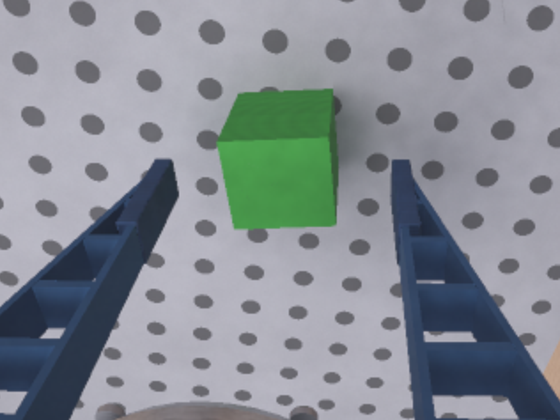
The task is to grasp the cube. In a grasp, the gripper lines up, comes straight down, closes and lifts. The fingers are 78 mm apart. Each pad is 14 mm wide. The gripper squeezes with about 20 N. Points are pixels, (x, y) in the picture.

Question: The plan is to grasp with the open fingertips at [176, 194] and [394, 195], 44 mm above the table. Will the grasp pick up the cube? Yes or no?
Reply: No
